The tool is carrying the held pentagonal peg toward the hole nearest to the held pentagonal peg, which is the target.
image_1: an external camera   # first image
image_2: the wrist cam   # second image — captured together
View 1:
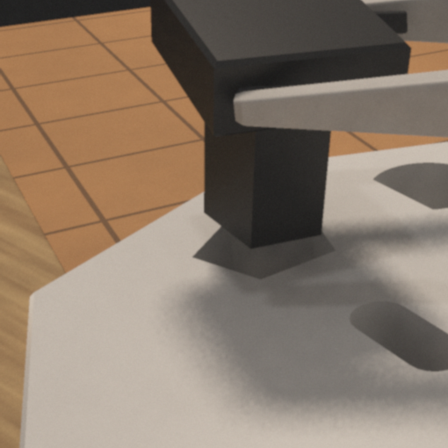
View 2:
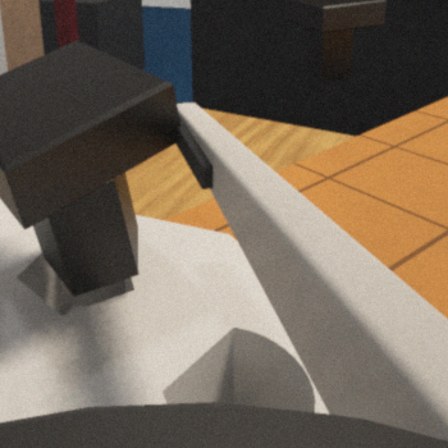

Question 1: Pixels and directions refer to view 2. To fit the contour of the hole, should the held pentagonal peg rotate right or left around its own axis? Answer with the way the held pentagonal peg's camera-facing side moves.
Right

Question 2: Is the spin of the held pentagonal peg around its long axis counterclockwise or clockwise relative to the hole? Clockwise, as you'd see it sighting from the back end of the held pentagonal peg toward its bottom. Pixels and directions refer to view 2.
Clockwise

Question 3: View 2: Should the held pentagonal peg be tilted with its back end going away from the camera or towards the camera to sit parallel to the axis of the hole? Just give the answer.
Away

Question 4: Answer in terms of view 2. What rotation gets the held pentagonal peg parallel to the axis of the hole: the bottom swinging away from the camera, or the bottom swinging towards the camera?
Towards

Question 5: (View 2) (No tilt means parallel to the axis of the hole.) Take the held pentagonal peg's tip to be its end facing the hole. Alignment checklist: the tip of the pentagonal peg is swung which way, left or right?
right

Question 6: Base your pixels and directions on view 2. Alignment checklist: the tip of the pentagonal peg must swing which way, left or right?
left

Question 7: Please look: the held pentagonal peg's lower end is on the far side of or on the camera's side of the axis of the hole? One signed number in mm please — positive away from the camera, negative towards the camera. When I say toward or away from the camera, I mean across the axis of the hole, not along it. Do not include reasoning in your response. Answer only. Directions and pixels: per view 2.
-0.4

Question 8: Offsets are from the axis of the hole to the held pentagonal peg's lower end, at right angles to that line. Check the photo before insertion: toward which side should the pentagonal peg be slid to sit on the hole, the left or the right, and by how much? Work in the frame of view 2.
The left, 5.2 mm
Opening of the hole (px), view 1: (265, 243)
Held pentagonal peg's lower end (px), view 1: (267, 213)
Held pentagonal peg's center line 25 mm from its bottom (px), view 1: (272, 123)
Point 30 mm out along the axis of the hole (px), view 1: (254, 125)
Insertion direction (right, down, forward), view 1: [0.00, 0.88, 0.47]
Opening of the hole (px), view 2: (78, 270)
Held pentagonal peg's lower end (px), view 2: (95, 253)
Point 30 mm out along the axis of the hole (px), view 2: (69, 175)
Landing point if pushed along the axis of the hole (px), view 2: (96, 269)
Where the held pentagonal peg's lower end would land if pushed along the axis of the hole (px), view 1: (269, 233)
